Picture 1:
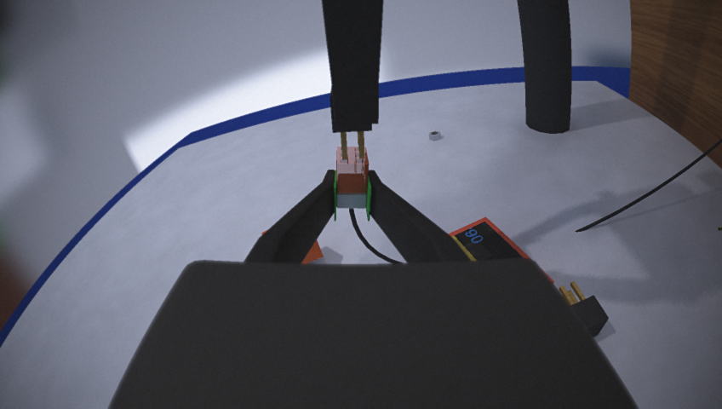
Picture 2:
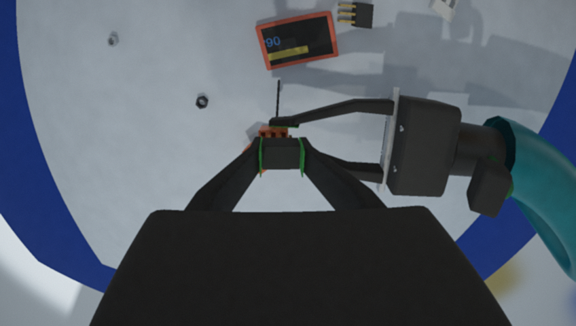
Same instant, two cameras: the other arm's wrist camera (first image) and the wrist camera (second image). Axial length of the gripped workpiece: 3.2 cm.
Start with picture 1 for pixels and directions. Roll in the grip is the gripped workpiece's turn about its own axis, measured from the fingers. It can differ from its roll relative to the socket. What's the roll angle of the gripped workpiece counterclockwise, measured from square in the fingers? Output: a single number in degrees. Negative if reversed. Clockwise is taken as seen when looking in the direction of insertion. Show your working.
Across its tip, its midline runs from [342, 151] to [363, 150]
Square in the fingers, that would run from [342, 151] to [363, 150]
So it's rolled about 0°
Answer: 0
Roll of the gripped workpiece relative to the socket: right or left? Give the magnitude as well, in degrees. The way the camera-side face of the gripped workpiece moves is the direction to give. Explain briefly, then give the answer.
Across its tip, its midline runs from [342, 151] to [363, 150]
Matched to the socket, that would run from [342, 151] to [363, 150]
So it's rolled about 0°
Answer: 0 degrees
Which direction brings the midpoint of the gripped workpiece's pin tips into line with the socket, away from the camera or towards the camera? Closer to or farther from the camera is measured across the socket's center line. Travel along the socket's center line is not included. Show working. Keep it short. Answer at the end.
Picture 1: tip at [352, 150], socket at [352, 154]
Picture 2: tip at [279, 141], socket at [273, 139]
Let g be the gap along the axis, d the offset away from picture 1's camera, and s the offset to the right in picture 1
s ≈ 0.3 mm
In picture 1 it looks 1.9 mm out along the axis: 0.92 g + 0.38 d = 1.9
In picture 2 it looks 5.1 mm across the axis (right is positive): -0.98 d - 0.19 s = 5.1
Solving: g = 4.2 mm, d = -5.3 mm
Answer: away
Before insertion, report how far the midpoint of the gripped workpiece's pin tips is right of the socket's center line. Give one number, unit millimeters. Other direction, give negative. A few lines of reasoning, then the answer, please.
Tip at [352, 150], socket at [352, 154]
Gap along the axis ≈ 4.3 mm
Pushed straight in, it lands at [352, 158]
Its miss has a component of 0.7 px right
Scale that way ≈ 1.99 px/mm
Offset = 0.7 / 1.99 = 0.4 mm
Answer: 0.4
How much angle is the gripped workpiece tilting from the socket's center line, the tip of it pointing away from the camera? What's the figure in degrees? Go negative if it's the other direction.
4
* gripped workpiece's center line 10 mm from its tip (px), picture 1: [352, 131]
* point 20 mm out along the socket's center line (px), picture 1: [353, 116]
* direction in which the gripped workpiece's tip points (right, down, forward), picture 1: [0.04, 0.80, 0.60]
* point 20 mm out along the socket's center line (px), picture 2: [271, 147]
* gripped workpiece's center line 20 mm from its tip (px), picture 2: [280, 151]
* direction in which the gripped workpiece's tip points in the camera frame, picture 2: [-0.05, -0.44, 0.90]
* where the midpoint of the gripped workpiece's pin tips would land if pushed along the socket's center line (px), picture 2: [279, 139]
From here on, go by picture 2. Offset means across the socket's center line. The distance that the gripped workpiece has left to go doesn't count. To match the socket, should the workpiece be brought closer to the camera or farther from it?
Farther
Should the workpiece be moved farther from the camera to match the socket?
Yes
